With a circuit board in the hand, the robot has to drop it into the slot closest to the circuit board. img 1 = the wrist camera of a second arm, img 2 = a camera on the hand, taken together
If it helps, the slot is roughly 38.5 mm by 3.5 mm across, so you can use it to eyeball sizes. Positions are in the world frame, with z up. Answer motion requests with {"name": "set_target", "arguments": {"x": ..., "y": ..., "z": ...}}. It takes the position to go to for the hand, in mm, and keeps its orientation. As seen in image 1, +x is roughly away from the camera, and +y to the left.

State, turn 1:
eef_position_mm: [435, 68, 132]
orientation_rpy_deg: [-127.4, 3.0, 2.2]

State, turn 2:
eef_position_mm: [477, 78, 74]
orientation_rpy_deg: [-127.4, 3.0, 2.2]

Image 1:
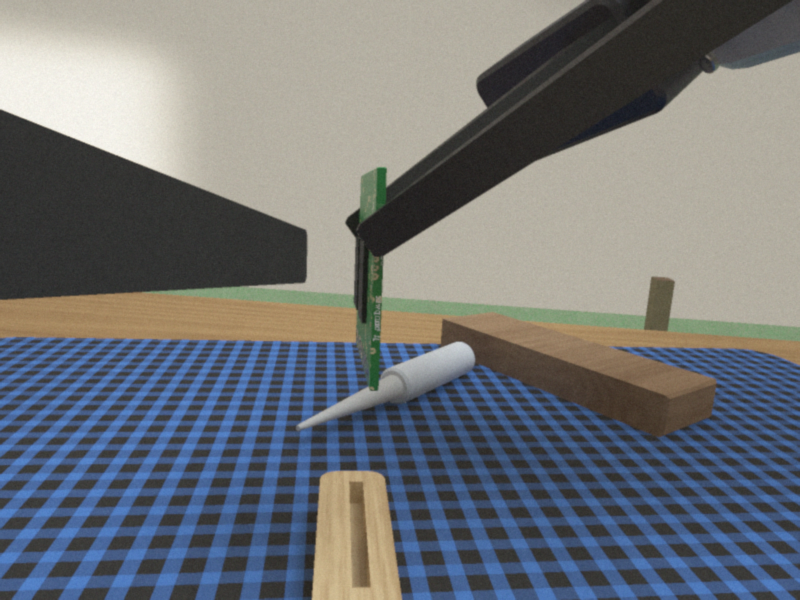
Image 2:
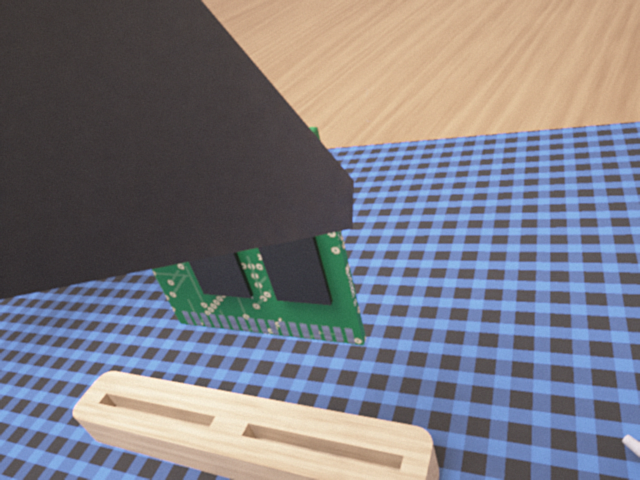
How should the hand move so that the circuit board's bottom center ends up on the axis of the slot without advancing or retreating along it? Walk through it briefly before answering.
Now at [477, 78, 74]
Move by [-1, 0, 0]
x: 477 - 1 = 476
y: 78 + 0 = 78
z: 74 + 0 = 74
Final answer: {"name": "set_target", "arguments": {"x": 476, "y": 78, "z": 74}}
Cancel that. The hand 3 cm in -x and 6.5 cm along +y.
{"name": "set_target", "arguments": {"x": 447, "y": 143, "z": 74}}
